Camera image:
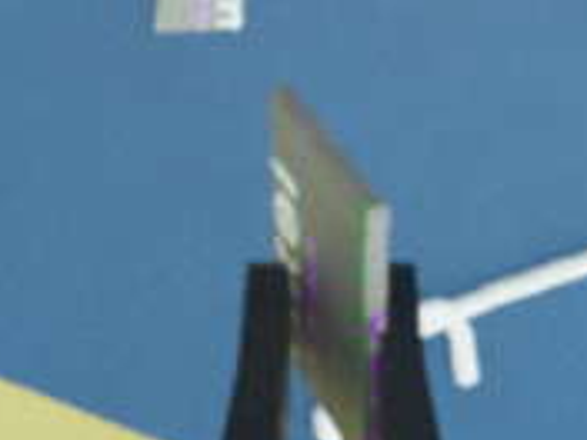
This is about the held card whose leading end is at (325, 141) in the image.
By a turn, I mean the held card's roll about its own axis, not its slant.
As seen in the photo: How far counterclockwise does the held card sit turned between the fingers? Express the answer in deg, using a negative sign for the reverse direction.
23
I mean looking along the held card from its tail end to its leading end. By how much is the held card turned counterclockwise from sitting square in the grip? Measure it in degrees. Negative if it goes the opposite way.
-23
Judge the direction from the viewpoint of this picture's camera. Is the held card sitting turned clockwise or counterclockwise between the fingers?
Counterclockwise
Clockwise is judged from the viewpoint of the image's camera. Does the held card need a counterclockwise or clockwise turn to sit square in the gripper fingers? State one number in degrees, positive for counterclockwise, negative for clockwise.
-23
